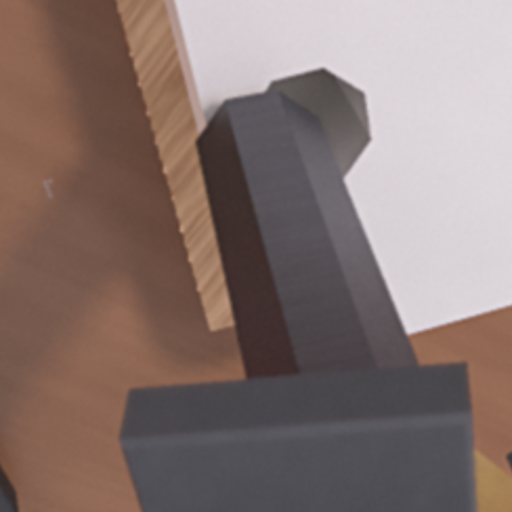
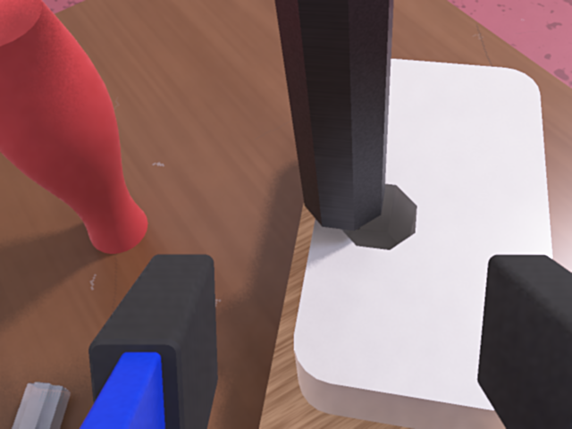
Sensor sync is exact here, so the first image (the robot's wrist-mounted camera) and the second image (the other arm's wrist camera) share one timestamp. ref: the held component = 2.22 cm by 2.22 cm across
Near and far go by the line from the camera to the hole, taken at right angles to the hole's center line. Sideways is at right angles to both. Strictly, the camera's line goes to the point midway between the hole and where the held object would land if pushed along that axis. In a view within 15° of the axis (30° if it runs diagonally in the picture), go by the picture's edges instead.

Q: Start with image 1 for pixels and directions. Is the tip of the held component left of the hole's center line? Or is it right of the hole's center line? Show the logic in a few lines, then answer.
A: Tip at [261, 153], hole at [308, 132]
Gap along the axis ≈ 5.0 mm
Pushed straight in, it lands at [255, 140]
Its miss has a component of 51.2 px left
Scale that way ≈ 5.52 px/mm
Offset = 51.2 / 5.52 = 9.3 mm
Final answer: Left

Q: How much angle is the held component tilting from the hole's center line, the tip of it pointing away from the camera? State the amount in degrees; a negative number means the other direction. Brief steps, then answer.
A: Tip at [261, 153]
50 mm back along its center line: [306, 302]
If it were straight, that would be at [330, 309]
The difference has a component of 16.7 px toward the camera
At about 5.49 px/mm, that's 16.7 / 5.49 = 3.0 mm
Its tail end leans asin(3.0 / 50) = 3° that way, so its tip points away from the camera
Final answer: 3

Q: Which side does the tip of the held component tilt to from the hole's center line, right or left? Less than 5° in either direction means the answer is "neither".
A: neither
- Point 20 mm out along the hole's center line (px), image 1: [336, 185]
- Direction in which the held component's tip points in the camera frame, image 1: [-0.20, -0.62, 0.76]
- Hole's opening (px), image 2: [376, 214]
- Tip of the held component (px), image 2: [344, 197]
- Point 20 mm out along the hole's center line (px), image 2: [382, 174]
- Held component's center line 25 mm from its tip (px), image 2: [341, 138]
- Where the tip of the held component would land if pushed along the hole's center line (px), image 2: [344, 207]

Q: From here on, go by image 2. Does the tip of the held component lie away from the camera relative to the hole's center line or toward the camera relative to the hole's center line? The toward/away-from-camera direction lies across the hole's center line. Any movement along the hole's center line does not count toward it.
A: Away

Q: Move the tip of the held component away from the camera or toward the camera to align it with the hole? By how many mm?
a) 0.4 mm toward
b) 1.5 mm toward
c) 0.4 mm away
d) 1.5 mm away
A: b
